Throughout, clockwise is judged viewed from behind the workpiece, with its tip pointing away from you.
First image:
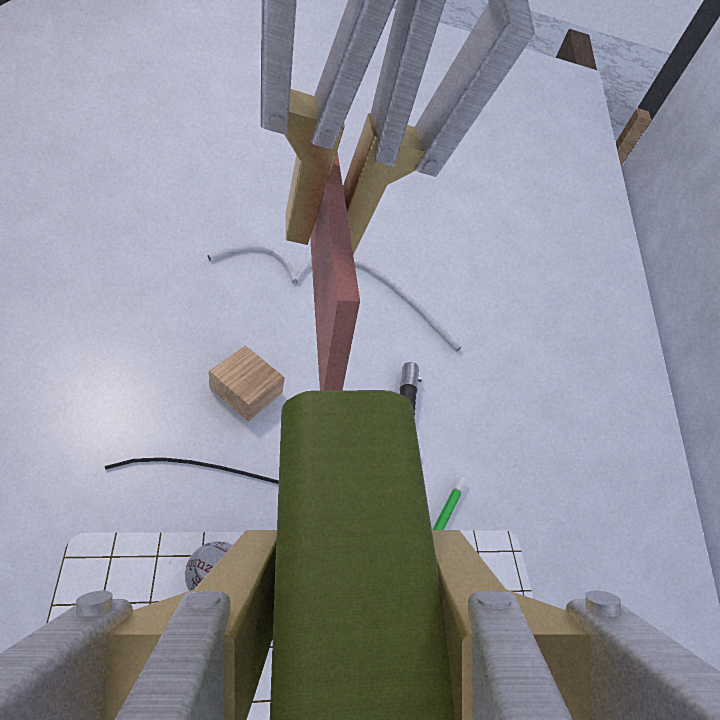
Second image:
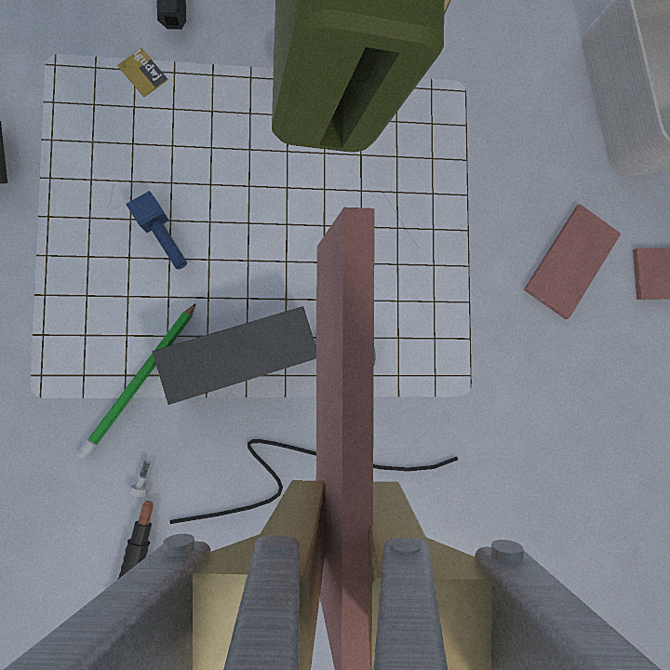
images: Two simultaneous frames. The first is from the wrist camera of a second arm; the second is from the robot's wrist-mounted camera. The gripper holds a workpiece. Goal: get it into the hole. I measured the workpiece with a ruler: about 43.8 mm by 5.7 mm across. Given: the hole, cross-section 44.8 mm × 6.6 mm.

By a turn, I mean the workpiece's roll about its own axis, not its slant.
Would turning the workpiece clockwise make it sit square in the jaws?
no
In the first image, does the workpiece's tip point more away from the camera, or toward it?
toward
